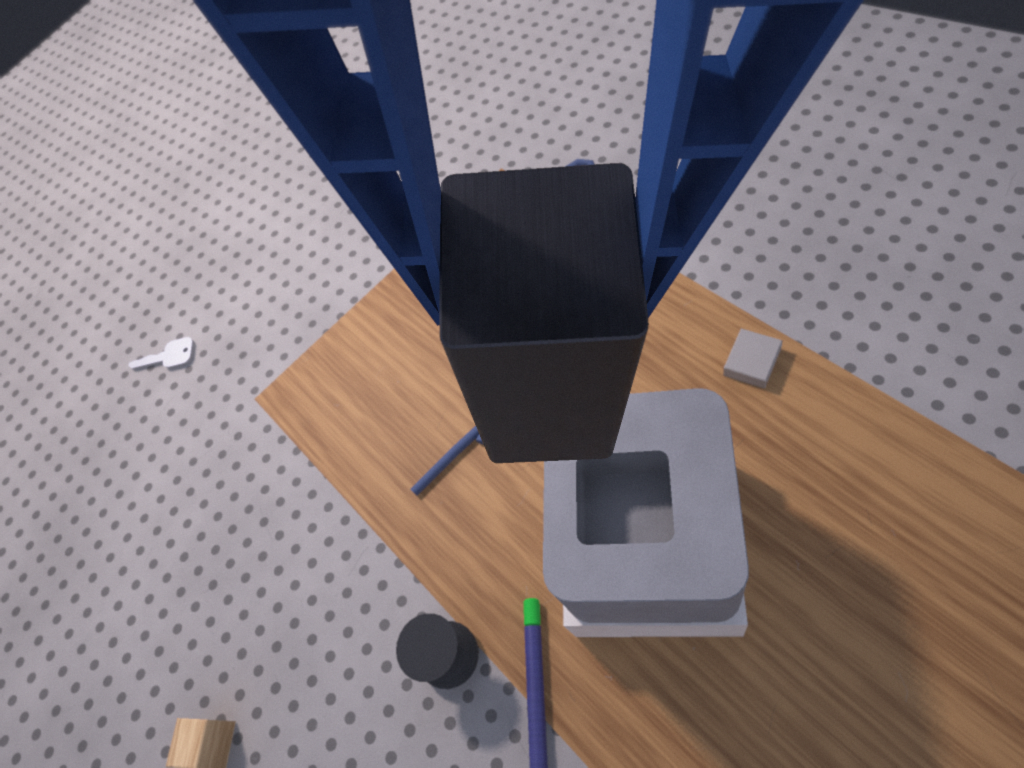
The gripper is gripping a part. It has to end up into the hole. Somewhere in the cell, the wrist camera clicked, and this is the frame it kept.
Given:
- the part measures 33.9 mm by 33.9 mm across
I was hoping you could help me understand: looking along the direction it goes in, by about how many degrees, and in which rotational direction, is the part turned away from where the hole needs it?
2° counterclockwise

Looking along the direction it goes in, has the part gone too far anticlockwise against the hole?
Yes

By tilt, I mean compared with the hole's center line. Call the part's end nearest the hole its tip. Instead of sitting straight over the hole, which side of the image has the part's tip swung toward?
Left

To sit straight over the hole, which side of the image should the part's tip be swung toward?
Right

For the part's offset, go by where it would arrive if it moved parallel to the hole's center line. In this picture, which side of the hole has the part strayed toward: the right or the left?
It has strayed toward the left.

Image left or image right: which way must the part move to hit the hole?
Image right

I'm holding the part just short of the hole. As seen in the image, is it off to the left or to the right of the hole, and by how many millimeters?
To the left, 12 mm

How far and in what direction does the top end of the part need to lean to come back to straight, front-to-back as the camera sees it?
10° away from the camera
